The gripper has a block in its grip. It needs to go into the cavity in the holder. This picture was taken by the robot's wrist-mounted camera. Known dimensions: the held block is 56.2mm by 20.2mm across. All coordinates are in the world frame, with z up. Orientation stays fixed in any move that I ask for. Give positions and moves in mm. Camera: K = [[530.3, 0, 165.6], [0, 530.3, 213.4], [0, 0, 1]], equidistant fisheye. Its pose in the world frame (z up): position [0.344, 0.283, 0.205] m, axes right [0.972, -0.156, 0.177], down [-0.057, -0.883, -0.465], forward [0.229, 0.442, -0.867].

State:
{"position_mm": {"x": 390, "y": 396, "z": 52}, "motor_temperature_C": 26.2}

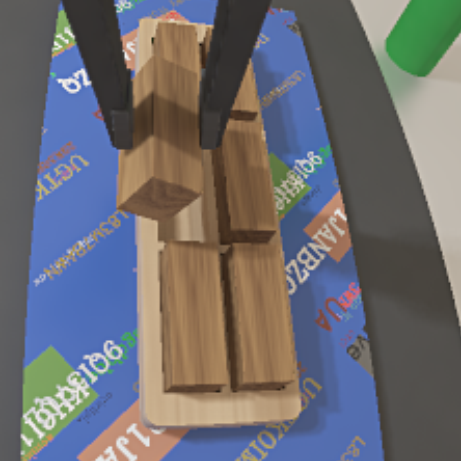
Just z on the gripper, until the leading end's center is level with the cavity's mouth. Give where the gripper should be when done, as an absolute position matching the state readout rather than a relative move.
{"x": 390, "y": 396, "z": 26}
